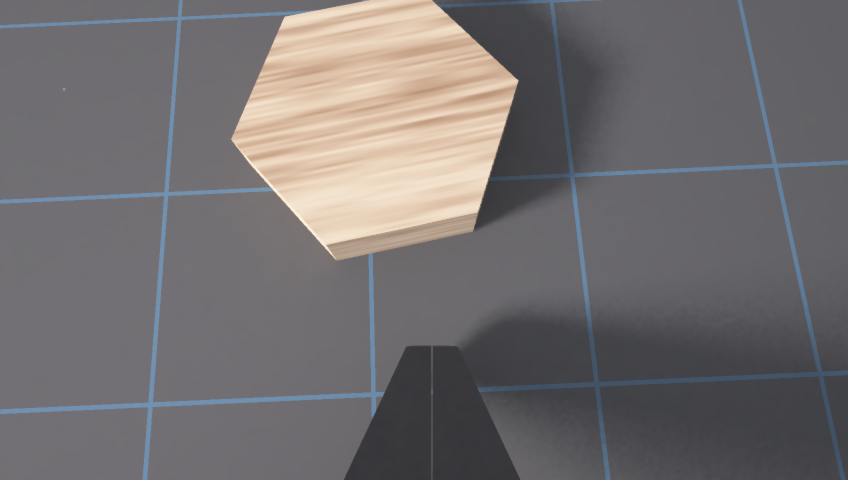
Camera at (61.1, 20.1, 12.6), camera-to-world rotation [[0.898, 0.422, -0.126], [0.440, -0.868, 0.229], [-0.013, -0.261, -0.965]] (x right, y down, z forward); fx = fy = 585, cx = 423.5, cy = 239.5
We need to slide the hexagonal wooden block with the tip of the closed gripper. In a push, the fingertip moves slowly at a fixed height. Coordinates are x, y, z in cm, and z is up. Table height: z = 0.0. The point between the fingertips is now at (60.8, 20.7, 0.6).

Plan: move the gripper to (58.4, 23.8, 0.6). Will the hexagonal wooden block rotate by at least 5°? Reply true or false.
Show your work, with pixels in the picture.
The push goes from (432, 361) to (393, 181).
In the picture, it goes mostly up.
The center of mass is at (379, 124).
The push's line passes through the center of mass.
Pushing up, through the center of mass, slides it with almost no turn.
Answer: false
